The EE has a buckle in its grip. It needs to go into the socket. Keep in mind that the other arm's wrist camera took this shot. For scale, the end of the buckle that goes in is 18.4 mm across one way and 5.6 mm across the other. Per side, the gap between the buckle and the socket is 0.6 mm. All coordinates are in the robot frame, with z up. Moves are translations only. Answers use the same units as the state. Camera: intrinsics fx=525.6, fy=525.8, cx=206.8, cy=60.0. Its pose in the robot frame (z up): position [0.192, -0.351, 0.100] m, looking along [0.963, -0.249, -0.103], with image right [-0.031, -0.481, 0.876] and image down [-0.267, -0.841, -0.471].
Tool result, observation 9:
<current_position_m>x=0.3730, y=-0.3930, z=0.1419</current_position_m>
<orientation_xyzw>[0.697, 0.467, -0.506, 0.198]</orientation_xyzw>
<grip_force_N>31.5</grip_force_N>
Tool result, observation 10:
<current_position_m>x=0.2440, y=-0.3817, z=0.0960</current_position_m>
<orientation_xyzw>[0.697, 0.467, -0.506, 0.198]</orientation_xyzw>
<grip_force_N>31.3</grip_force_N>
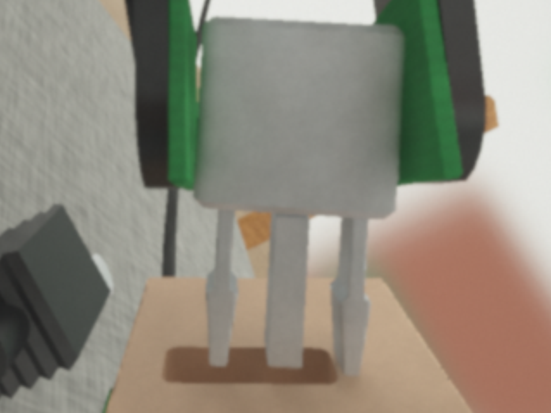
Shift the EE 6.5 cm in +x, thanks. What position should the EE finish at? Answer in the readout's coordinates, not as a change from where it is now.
x=0.3090, y=-0.3817, z=0.0960
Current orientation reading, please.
[0.697, 0.467, -0.506, 0.198]
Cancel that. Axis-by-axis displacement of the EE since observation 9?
x=-0.1290, y=0.0113, z=-0.0459
